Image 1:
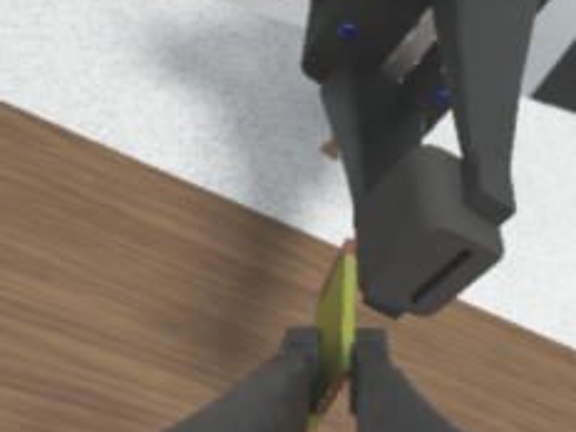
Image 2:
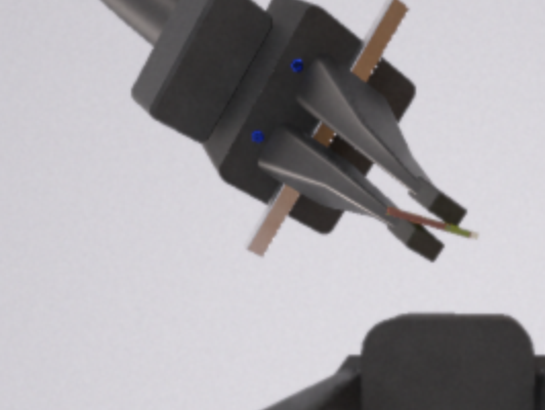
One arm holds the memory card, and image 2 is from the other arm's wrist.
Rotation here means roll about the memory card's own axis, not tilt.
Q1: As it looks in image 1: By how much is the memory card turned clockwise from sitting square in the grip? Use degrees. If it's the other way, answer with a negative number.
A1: 18

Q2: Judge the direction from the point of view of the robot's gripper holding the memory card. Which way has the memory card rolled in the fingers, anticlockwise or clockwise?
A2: Clockwise

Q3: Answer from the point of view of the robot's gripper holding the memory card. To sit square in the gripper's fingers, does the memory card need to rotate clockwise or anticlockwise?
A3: Anticlockwise
